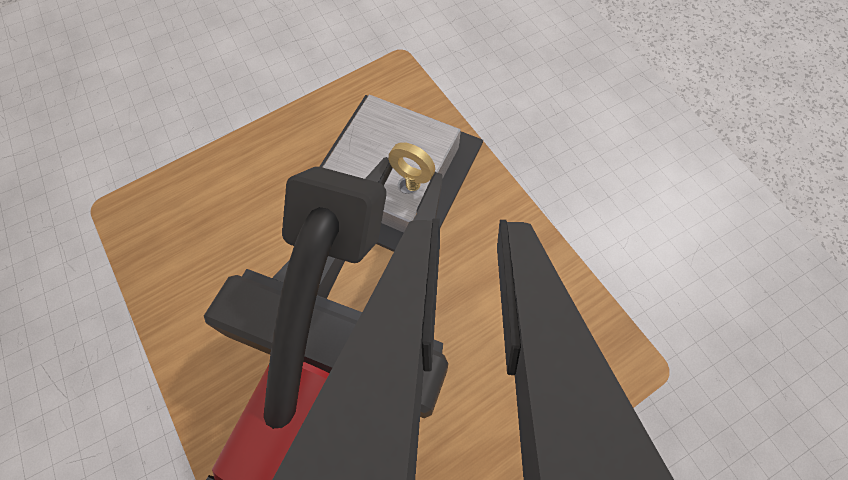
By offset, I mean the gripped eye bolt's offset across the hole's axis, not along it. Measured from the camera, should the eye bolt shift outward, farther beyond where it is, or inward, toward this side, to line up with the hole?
Outward
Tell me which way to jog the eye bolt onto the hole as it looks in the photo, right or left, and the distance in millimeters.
Left, 4 millimeters
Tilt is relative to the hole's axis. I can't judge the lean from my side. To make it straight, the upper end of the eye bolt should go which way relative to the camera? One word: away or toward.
toward
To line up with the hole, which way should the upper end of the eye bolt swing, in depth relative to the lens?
Toward the lens
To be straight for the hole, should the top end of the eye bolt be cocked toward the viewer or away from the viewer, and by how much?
Toward the viewer, 6°
